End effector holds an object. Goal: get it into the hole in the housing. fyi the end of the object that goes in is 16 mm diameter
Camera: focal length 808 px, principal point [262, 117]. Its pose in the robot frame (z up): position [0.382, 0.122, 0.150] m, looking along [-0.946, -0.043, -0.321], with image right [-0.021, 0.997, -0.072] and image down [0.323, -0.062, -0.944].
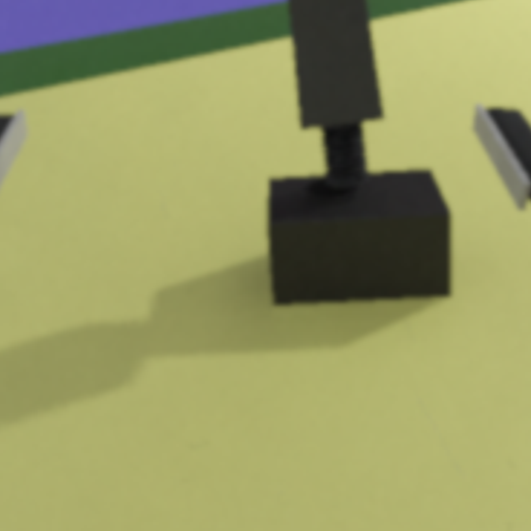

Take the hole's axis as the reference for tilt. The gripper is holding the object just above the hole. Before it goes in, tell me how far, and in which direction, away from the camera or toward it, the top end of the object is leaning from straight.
7 degrees, away from the camera
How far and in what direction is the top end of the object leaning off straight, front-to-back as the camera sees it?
7° away from the camera
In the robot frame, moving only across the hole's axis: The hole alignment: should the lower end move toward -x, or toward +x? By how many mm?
Can't tell exactly from this view: probably between 5.0 mm -x and 6.0 mm +x. A closer look or another angle would help.
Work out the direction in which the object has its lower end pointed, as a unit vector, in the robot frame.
[0.12, 0.07, -0.99]
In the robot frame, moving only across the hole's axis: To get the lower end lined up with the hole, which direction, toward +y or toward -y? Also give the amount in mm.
6.6 mm -y
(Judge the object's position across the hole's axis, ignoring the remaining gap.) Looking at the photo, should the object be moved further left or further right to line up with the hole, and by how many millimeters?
Further left, 6.5 mm
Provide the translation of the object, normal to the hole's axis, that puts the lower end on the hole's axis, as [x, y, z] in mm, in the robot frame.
[2.5, -6.6, 0.0]
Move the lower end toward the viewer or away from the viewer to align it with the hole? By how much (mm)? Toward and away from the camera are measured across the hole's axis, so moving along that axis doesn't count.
Hard to tell from this view: somewhere between 11.0 mm toward and 0.0 mm. A closer look or another angle would help.
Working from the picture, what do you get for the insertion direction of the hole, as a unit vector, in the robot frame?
[0.00, 0.00, -1.00]
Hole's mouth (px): [329, 187]
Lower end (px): [347, 180]
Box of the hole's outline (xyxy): [306, 178, 353, 197]
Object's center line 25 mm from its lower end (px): [339, 112]
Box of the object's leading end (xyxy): [327, 174, 368, 187]
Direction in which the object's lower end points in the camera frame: [0.14, 0.97, 0.20]
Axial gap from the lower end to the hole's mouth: 1.2 mm
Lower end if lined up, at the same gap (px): [329, 184]
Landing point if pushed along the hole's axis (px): [348, 183]
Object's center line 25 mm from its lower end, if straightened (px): [345, 114]
